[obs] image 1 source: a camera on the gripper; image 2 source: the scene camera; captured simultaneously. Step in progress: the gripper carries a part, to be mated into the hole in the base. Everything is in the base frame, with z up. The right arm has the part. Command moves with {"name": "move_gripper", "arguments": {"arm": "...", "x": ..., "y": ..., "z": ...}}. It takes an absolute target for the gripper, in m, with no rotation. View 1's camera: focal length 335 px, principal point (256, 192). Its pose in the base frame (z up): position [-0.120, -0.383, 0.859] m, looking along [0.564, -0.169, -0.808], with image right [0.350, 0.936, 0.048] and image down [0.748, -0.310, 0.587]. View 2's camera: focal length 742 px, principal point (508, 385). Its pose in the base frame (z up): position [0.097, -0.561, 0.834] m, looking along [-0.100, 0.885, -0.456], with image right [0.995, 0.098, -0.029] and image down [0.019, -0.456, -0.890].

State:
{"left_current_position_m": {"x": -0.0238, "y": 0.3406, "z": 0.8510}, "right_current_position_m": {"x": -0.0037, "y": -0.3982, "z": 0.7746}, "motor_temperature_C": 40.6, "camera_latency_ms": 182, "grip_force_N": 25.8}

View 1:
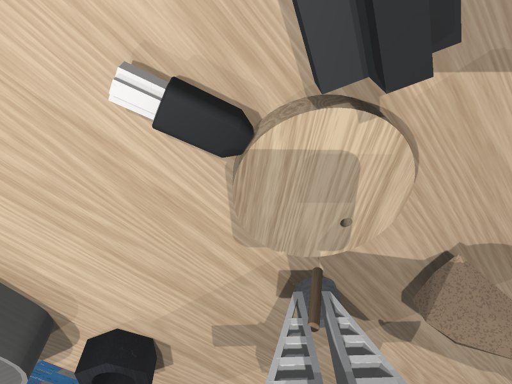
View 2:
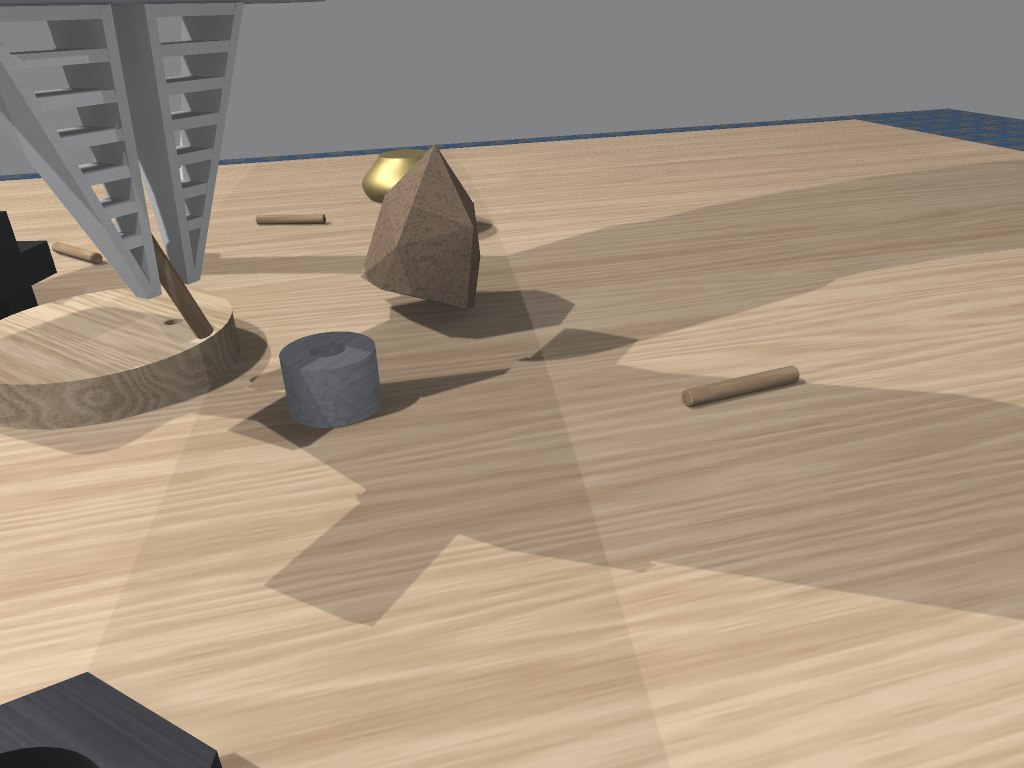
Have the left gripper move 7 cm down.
{"name": "move_gripper", "arguments": {"arm": "left", "x": -0.0238, "y": 0.3406, "z": 0.7810}}

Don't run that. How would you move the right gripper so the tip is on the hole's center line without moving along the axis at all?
{"name": "move_gripper", "arguments": {"arm": "right", "x": -0.0229, "y": -0.3801, "z": 0.7746}}
